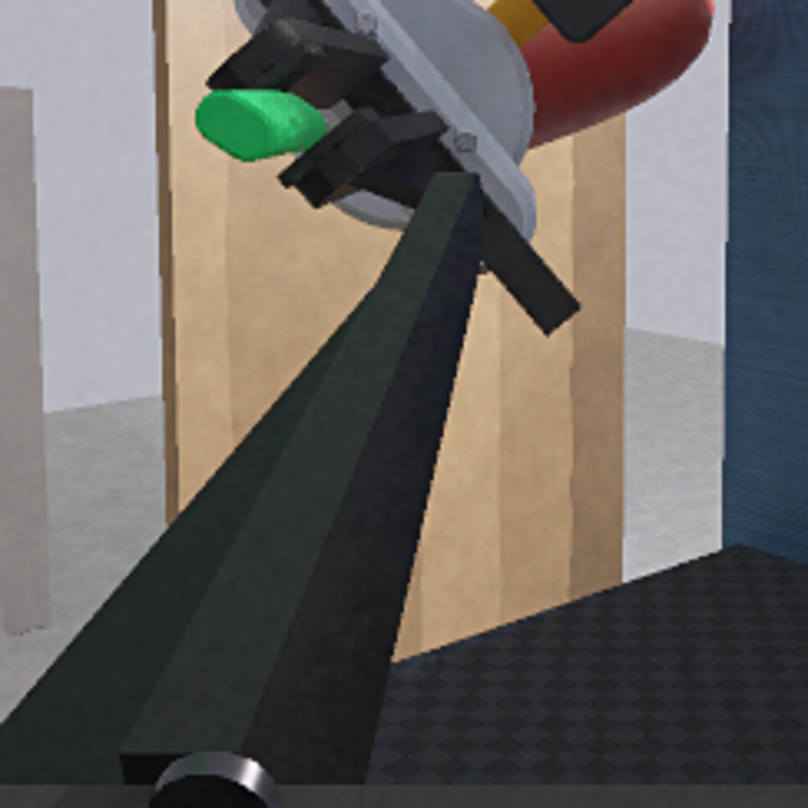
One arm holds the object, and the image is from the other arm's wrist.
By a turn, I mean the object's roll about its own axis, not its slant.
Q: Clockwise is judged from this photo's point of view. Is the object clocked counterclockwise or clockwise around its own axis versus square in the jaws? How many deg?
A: Counterclockwise, 16.6°

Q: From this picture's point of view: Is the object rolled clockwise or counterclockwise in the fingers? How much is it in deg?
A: Counterclockwise, 16.6°

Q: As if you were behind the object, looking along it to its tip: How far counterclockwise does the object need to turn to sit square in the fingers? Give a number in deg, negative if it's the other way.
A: 16.6

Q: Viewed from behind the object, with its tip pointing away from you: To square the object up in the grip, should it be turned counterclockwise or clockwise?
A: Counterclockwise

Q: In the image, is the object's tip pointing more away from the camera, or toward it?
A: Toward
